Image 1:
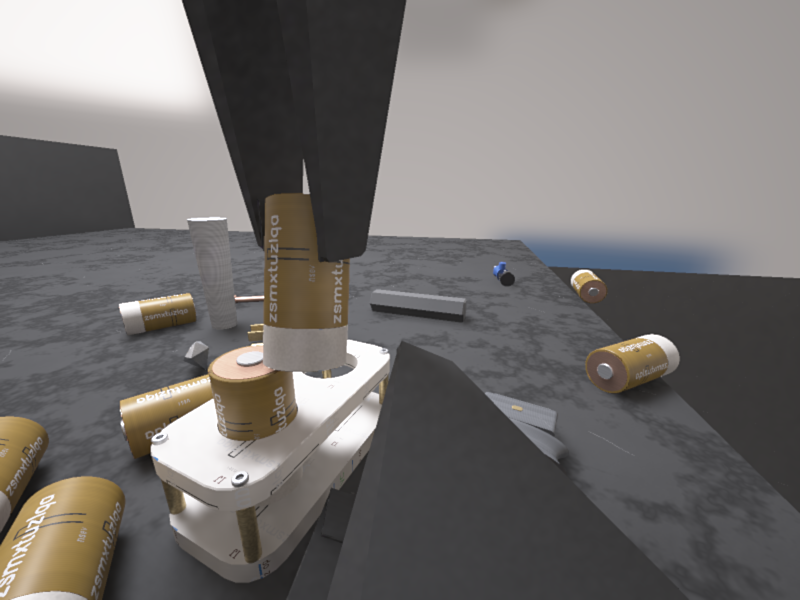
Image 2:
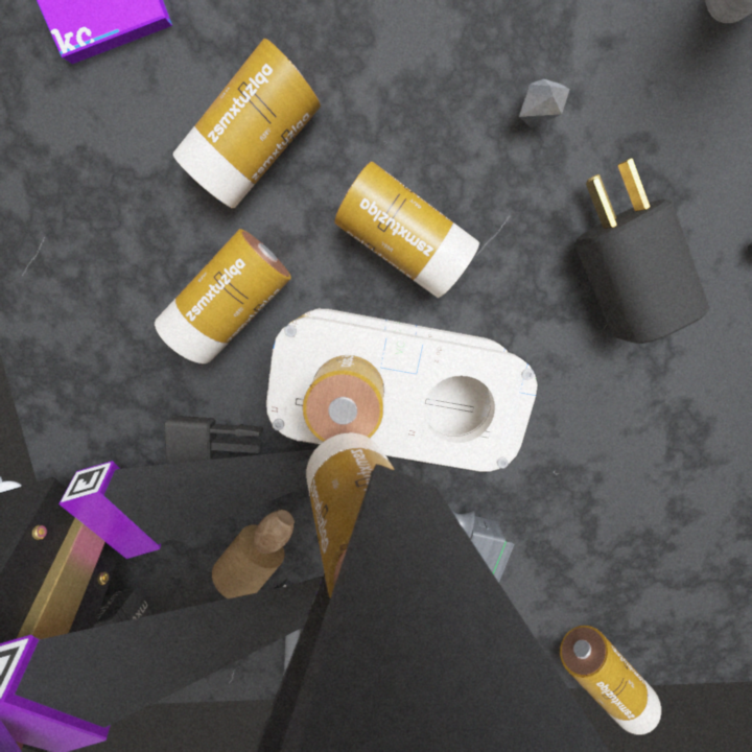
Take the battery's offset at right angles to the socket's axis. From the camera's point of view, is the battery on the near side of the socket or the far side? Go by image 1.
The near side.
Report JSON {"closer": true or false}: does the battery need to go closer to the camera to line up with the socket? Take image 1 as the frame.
{"closer": false}
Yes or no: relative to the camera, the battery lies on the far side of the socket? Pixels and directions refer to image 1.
No
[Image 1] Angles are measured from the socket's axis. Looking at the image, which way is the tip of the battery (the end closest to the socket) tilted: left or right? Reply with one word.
left
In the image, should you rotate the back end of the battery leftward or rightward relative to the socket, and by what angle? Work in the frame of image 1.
Leftward, 5.4°
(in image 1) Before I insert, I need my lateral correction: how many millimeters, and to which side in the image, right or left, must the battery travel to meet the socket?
8.5 mm, right
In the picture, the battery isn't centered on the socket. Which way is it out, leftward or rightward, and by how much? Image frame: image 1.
Leftward, 8.5 mm
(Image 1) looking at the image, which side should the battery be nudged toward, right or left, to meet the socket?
right
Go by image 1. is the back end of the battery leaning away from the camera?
yes
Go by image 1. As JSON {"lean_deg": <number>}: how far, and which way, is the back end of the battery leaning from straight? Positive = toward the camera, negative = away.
{"lean_deg": -14.0}
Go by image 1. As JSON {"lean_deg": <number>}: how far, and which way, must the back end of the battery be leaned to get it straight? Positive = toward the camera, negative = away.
{"lean_deg": 14.0}
